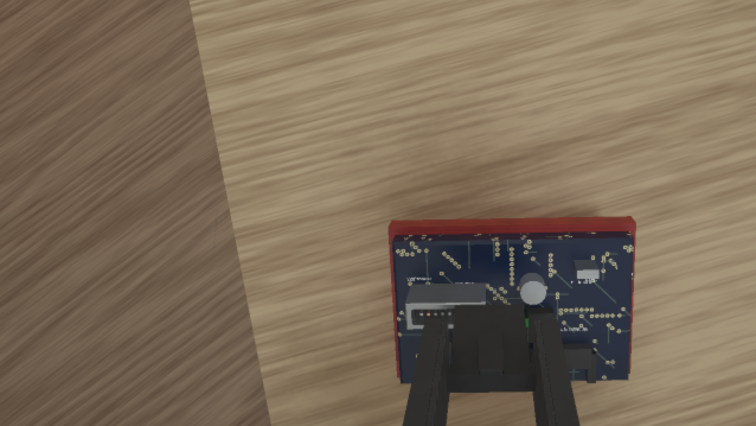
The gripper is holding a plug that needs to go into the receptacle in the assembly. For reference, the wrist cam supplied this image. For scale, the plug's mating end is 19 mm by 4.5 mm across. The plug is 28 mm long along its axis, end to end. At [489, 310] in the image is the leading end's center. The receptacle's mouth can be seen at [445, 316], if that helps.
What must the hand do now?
Tilt the plug's tail end 6° toward the viewer, pivoting on its leading end. Move the plug 11.9 mm to the left and 3.3 mm away from the viewer. Then push it straight in.
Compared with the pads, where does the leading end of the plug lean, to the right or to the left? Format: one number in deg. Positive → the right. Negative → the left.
-1
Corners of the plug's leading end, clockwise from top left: [454, 304], [523, 303], [523, 317], [455, 318]
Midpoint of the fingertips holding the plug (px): [491, 355]
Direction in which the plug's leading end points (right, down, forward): [-0.02, -0.30, 0.95]
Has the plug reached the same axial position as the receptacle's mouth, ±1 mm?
Yes
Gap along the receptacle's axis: 0.9 mm
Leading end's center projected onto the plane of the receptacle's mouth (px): [489, 309]
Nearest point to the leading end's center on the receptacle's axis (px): [445, 318]
